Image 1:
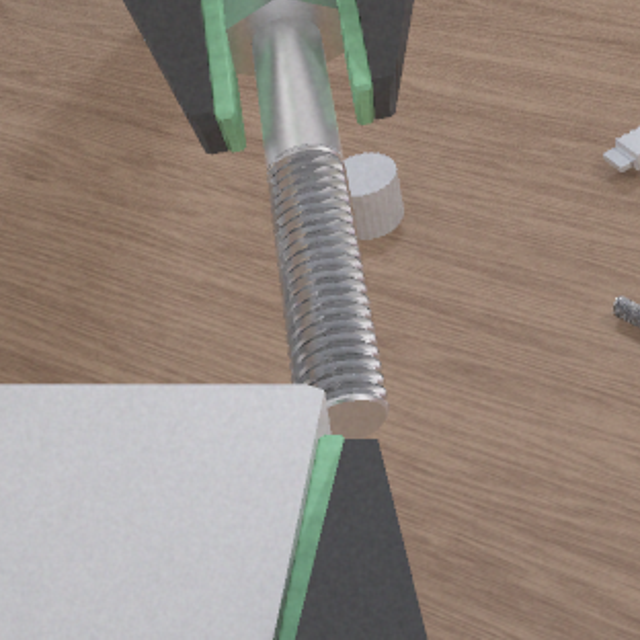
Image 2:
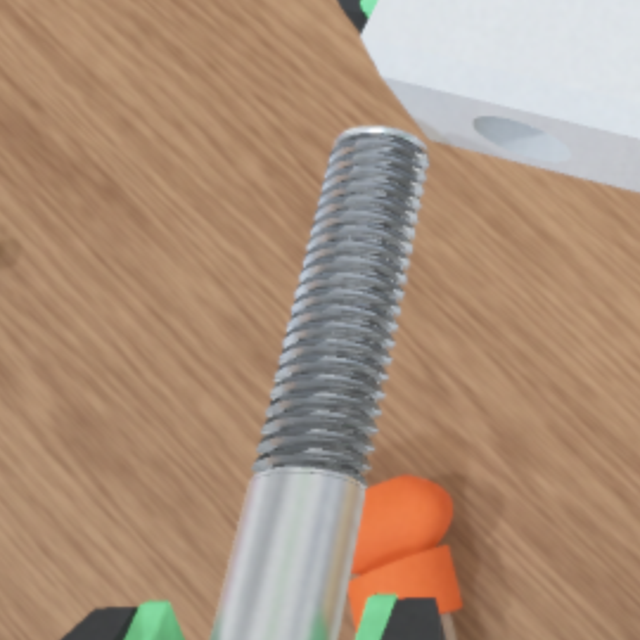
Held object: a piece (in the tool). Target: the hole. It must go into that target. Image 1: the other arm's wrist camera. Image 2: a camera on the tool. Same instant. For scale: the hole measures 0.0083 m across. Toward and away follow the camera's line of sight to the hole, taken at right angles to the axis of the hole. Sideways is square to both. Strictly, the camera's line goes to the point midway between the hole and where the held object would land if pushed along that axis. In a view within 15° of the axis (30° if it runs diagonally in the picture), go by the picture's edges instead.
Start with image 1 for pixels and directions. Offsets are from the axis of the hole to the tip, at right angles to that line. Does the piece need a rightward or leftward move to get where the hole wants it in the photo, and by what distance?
Leftward, 11.9 mm

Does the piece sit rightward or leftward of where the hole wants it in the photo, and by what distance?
Rightward, 11.9 mm

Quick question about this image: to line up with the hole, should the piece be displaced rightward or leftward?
It should be displaced leftward.

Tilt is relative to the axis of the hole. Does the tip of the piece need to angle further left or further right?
Further left

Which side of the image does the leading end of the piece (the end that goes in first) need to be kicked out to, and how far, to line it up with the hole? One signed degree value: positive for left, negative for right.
19°

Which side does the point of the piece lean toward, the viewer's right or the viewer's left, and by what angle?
The viewer's right, 19°

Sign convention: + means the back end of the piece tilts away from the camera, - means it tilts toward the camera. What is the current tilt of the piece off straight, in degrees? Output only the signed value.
-5
